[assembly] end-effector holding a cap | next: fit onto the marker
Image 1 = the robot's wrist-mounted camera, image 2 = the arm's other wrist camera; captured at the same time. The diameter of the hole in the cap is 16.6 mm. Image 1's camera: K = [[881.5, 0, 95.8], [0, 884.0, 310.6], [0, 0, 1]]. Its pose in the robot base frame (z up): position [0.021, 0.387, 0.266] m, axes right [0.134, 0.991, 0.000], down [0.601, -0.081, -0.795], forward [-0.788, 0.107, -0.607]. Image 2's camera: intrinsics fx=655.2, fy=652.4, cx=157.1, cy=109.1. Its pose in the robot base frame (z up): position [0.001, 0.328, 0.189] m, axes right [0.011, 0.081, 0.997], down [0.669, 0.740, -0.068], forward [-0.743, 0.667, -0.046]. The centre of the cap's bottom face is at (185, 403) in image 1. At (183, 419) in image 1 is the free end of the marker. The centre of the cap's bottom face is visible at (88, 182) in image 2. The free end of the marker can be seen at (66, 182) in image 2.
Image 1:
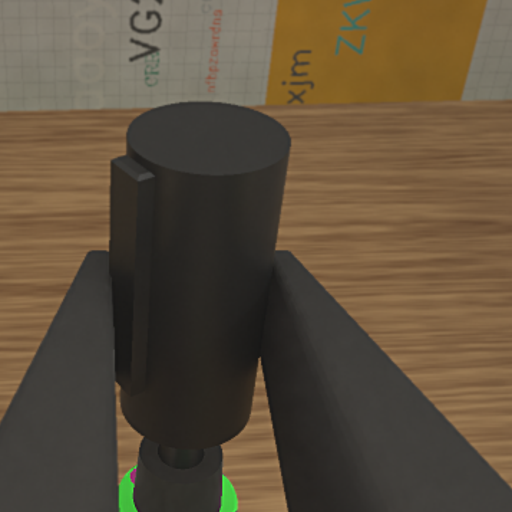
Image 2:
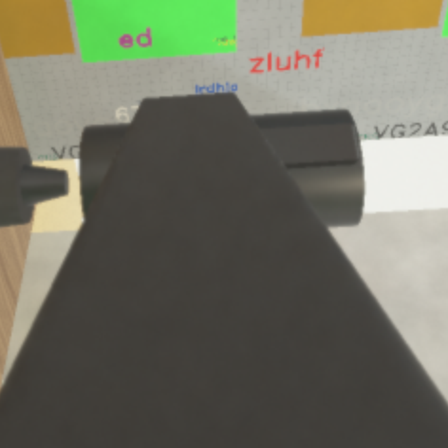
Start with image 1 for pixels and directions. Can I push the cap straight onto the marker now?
Yes. It's lined up and straight, so slide it straight on.
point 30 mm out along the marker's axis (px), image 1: (196, 264)
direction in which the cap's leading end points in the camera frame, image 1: [0.00, 0.79, 0.61]
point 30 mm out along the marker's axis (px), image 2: (234, 172)
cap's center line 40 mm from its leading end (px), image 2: (315, 169)
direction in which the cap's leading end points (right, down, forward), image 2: [-1.00, 0.07, 0.05]
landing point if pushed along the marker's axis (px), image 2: (66, 184)
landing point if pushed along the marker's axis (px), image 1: (183, 421)
